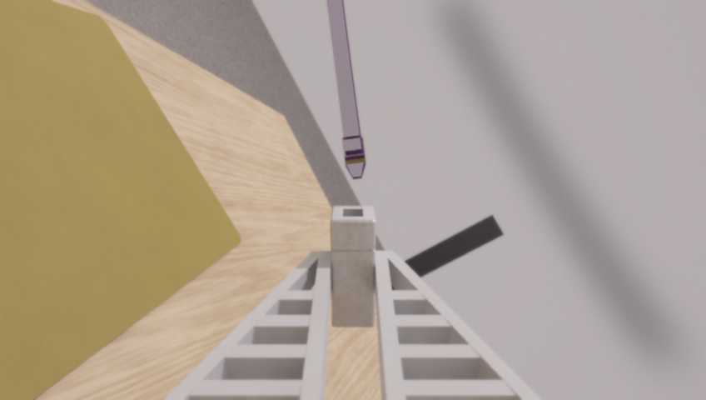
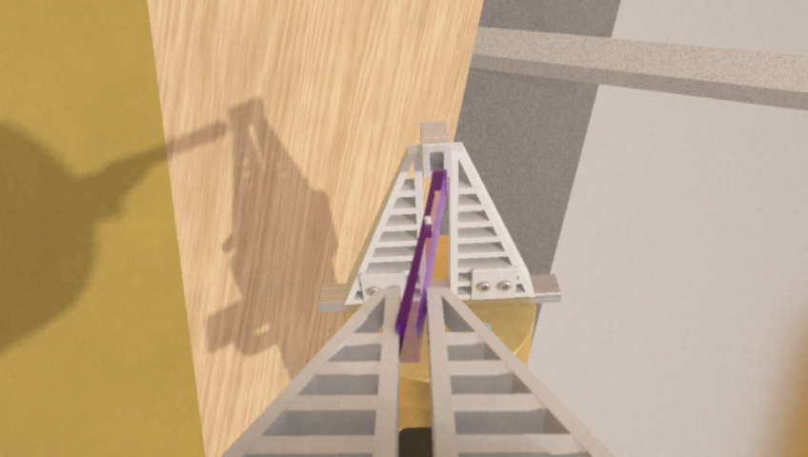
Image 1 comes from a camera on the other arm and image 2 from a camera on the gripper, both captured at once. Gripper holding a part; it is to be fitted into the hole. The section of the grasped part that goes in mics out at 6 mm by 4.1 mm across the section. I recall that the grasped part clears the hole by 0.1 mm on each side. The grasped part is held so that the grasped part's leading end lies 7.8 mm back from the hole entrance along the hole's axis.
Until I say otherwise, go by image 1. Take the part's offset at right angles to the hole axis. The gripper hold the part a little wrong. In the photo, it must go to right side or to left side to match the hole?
Left side

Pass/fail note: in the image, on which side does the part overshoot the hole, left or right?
Right

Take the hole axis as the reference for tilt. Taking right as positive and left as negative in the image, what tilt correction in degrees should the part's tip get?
-7°

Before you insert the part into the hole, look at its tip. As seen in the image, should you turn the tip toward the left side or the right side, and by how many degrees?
The left side, 7 degrees

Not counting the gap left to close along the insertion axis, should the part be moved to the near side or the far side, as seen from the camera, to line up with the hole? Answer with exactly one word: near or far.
far

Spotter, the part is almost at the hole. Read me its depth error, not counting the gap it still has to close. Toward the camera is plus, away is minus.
+1.5 mm

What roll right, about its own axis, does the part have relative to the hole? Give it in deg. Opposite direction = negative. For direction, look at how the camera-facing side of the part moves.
2
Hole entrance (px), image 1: x=353, y=212
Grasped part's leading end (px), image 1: x=357, y=177
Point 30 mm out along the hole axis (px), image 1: x=353, y=64
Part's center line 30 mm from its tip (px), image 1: x=337, y=22
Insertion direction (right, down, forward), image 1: [0.00, 0.97, 0.25]
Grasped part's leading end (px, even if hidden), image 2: x=441, y=175
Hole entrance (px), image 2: x=436, y=161
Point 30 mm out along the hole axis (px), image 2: x=442, y=203
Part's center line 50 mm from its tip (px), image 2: x=423, y=261
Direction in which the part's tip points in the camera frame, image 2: [0.14, -0.45, 0.88]
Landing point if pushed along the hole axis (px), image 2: x=439, y=166
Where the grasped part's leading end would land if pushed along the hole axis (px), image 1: x=357, y=214
